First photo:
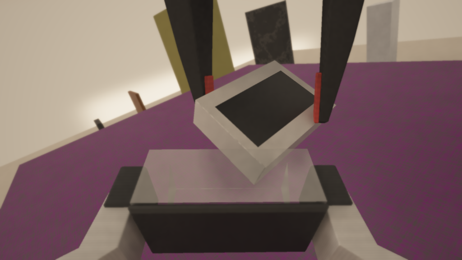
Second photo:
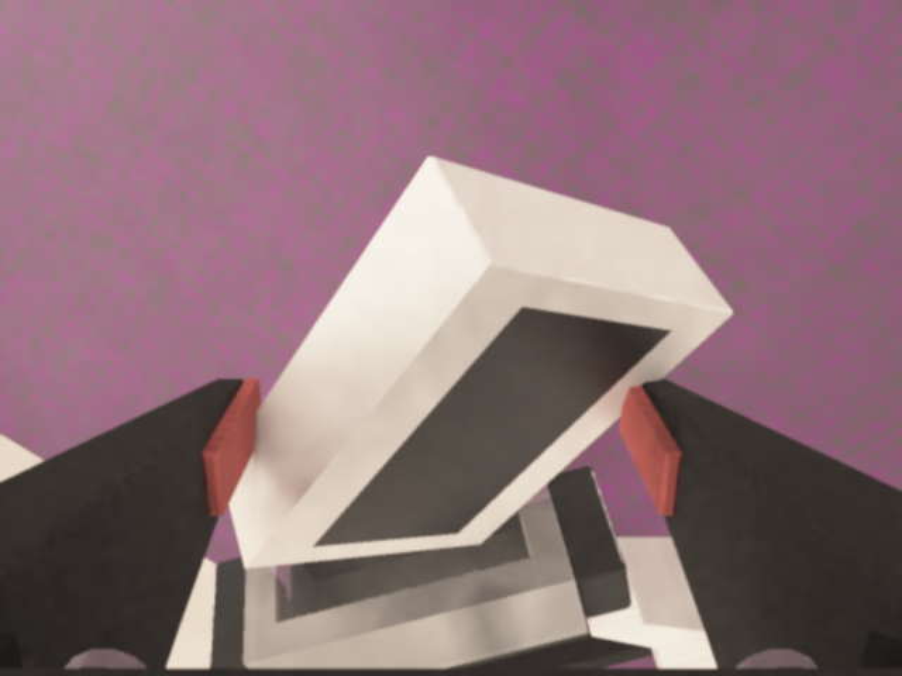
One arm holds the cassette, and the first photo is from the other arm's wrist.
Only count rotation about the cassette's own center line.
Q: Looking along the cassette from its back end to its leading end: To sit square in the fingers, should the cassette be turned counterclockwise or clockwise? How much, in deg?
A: 25° clockwise
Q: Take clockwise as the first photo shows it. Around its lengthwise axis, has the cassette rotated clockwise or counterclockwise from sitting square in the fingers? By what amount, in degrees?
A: 25° clockwise
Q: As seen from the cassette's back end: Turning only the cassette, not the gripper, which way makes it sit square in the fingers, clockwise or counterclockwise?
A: Clockwise
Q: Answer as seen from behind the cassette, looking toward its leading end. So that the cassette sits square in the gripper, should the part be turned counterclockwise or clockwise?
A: Clockwise
